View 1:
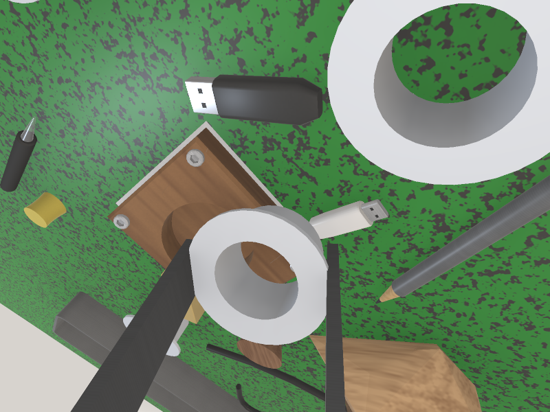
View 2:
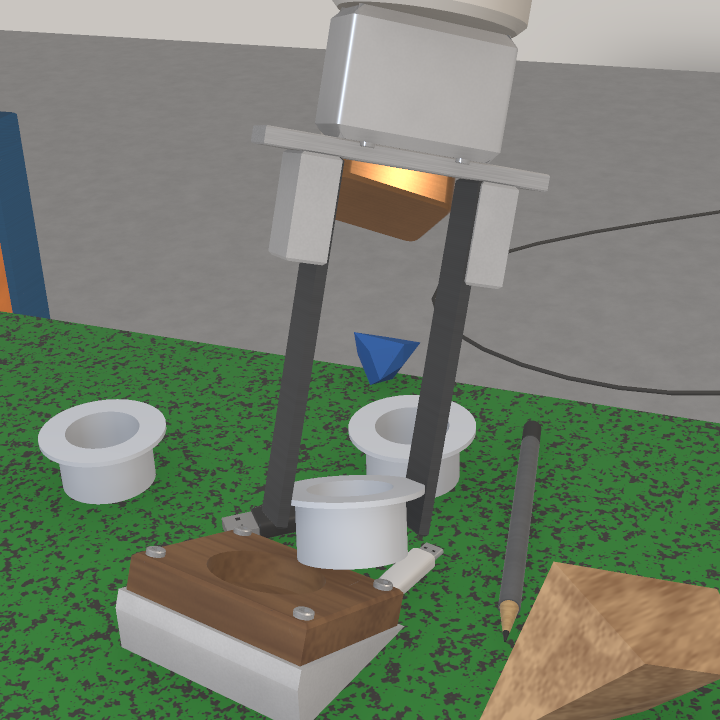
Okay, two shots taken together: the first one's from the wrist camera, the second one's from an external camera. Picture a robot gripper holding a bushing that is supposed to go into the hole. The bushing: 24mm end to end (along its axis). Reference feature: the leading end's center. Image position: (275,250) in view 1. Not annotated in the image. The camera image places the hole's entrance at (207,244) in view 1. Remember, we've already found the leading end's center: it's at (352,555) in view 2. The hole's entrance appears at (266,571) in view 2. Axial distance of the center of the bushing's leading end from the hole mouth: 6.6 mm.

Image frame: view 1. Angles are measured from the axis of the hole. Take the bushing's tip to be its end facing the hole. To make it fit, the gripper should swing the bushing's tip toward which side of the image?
Left
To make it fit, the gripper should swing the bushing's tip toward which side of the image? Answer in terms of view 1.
Left
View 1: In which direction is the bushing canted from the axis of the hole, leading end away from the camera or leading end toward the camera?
away
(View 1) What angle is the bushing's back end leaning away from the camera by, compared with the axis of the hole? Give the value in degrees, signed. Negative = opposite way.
-4
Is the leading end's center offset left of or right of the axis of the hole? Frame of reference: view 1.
right
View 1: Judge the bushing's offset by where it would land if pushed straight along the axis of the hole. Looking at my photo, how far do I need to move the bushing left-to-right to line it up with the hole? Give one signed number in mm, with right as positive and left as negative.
-27.7 mm
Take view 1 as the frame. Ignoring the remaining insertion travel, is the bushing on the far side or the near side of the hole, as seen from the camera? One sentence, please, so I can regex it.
It is on the near side.
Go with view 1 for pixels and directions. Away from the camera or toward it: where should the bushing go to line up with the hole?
Away from it
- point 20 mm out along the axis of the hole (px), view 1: (191,274)
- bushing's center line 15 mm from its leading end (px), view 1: (263,269)
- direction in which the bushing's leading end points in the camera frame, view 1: [0.30, -0.33, 0.89]
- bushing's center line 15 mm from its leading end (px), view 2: (350,513)
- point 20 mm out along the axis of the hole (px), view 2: (276,515)
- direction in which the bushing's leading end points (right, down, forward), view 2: [0.04, 1.00, 0.08]
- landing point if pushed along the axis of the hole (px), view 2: (349,573)
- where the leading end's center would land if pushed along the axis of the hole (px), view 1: (277,241)
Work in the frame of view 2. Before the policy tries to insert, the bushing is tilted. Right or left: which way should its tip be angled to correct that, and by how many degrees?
Left, 12 degrees
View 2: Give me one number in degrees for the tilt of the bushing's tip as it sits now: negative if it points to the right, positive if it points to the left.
-12°
